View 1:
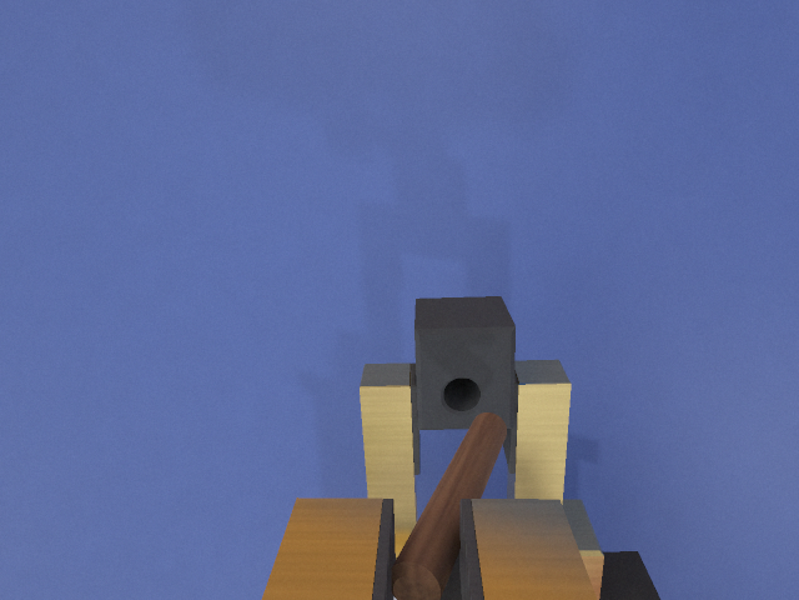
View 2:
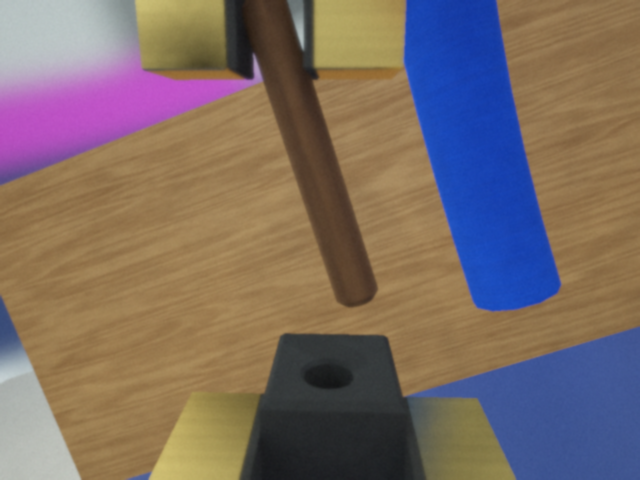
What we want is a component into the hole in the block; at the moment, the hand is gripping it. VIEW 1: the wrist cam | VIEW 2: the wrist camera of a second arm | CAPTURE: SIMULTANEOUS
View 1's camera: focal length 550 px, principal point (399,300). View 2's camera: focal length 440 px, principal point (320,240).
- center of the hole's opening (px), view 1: (462,396)
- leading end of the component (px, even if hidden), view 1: (490,426)
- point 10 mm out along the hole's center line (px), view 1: (465,416)
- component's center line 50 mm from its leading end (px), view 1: (416,581)
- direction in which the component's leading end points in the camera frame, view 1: [0.36, -0.22, 0.91]
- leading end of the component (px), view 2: (359,301)
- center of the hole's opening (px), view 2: (328,372)
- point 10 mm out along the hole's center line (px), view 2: (329,322)
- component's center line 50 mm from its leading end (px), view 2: (265,12)
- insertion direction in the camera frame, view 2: [0.00, 0.97, 0.24]
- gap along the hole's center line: 14 mm
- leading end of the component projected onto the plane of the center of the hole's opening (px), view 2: (357,374)
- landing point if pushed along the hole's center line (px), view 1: (483,396)
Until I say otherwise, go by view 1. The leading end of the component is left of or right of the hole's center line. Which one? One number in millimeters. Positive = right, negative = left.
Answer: 5
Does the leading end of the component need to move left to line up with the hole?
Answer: yes
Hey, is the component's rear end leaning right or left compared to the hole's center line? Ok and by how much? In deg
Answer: left, 17°
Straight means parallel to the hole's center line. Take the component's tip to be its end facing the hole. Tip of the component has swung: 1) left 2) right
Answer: 2
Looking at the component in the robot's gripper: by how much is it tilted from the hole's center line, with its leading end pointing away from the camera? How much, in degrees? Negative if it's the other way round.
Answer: 7
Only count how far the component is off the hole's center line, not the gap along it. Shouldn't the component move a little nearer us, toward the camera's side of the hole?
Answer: Yes
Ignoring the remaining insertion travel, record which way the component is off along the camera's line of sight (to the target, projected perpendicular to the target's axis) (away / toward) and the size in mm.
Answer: Away, 1 mm
